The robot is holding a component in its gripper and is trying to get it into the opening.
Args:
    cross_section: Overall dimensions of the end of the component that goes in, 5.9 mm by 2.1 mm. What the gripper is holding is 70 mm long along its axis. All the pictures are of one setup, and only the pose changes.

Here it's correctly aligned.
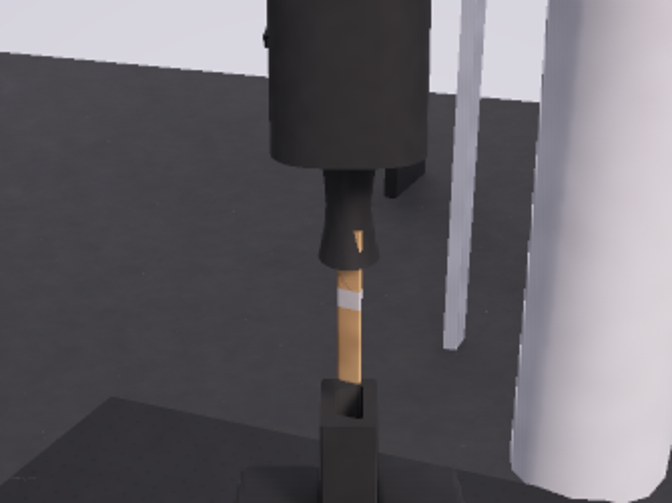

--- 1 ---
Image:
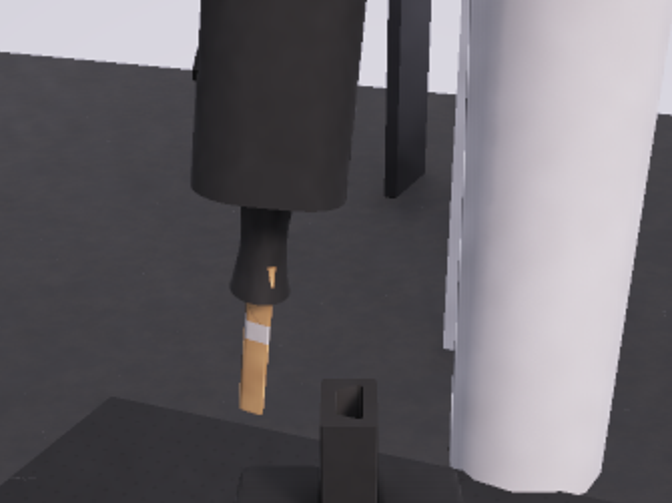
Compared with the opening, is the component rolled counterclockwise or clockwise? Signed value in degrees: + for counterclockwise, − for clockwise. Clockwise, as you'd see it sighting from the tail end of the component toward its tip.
4
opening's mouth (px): [349, 401]

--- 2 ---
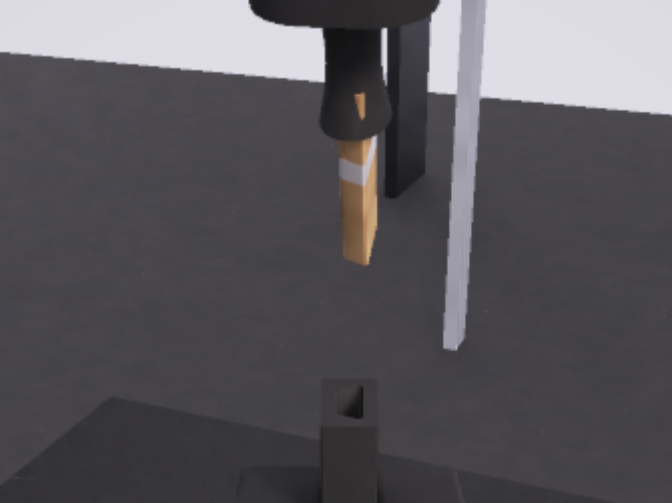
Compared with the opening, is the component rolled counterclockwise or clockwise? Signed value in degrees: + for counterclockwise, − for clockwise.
-9
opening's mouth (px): [349, 401]

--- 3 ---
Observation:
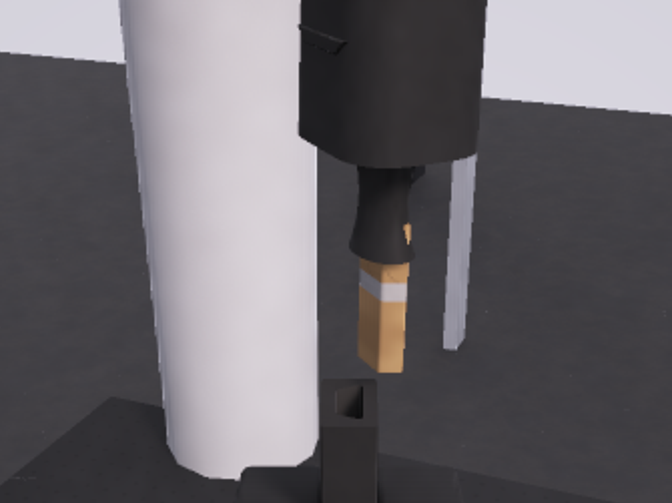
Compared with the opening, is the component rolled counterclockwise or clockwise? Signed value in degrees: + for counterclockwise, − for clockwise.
28
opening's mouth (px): [349, 401]

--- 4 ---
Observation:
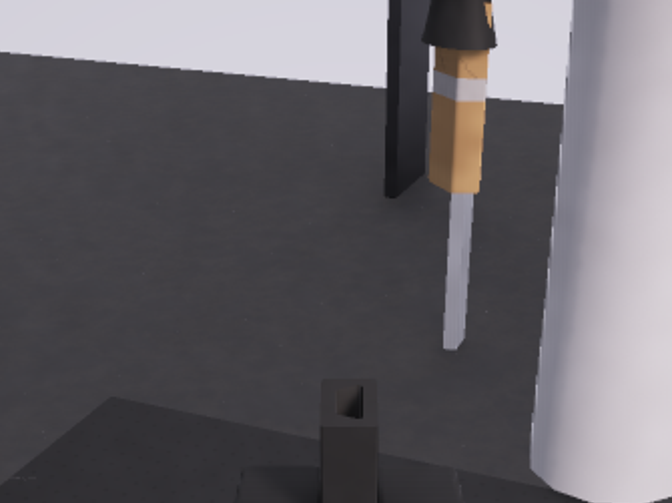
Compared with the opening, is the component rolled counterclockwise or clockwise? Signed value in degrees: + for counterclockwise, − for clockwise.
23
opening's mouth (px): [349, 401]

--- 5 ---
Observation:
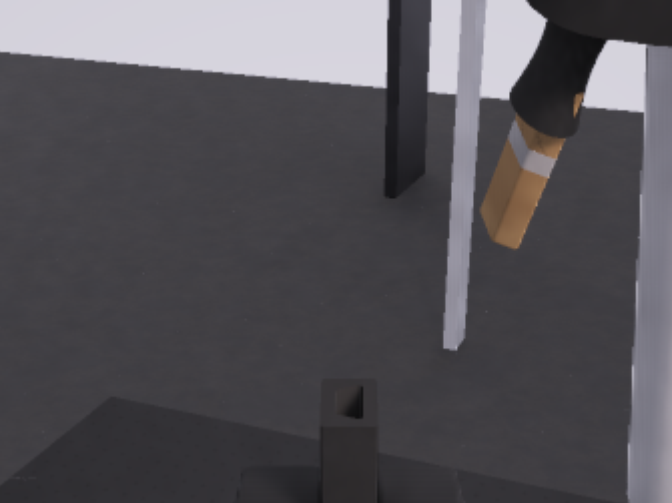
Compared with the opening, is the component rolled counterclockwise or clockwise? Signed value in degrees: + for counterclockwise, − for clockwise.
11
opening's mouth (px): [349, 401]
